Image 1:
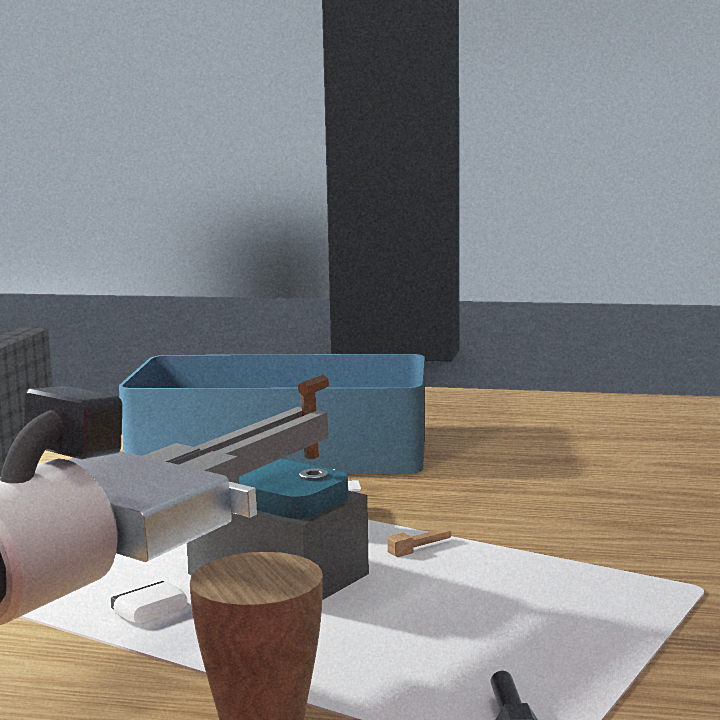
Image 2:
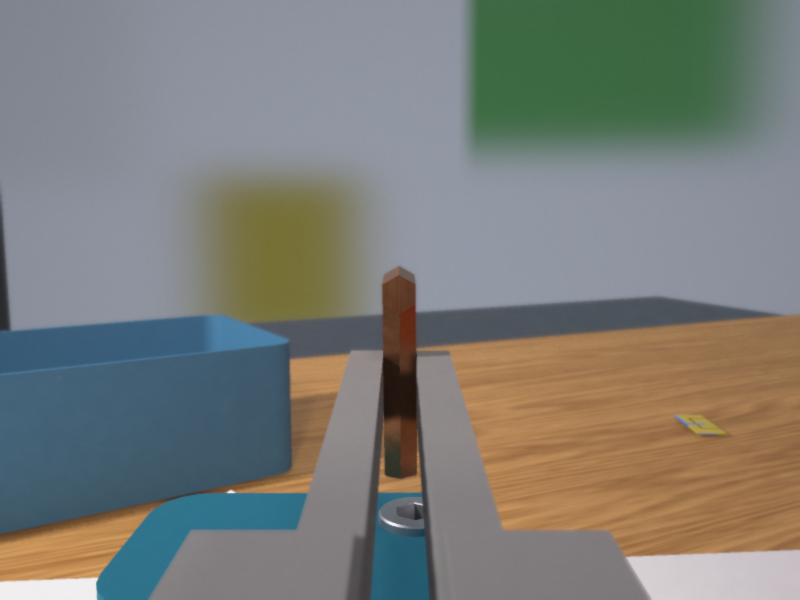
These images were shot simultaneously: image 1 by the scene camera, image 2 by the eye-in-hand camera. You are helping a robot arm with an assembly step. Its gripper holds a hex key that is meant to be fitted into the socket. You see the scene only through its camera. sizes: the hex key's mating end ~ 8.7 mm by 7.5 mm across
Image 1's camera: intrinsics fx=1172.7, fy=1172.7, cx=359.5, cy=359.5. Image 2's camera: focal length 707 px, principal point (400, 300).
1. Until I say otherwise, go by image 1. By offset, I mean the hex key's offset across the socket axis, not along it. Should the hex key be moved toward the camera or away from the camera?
toward the camera
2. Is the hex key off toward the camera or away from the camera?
away from the camera
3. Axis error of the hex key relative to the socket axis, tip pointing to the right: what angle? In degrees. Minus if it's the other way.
1
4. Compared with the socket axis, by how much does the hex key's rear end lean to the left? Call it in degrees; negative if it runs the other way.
1
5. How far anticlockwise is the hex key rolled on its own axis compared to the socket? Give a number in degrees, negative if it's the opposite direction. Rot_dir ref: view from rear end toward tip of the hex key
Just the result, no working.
0
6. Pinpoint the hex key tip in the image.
(311, 457)
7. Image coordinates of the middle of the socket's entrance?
(313, 472)
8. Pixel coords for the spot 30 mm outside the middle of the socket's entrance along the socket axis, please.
(312, 423)
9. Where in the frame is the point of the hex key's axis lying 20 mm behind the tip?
(309, 425)
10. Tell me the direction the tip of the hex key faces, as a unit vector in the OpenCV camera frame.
[0.04, 0.97, 0.23]
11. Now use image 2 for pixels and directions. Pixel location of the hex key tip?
(400, 473)
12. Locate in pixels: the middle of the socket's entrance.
(415, 510)
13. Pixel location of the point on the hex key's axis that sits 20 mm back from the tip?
(400, 390)
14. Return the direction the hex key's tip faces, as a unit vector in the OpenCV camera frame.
[0.01, 0.99, 0.15]
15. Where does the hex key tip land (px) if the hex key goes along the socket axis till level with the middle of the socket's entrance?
(400, 506)
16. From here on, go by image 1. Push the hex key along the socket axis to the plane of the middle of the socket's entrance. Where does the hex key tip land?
(312, 470)
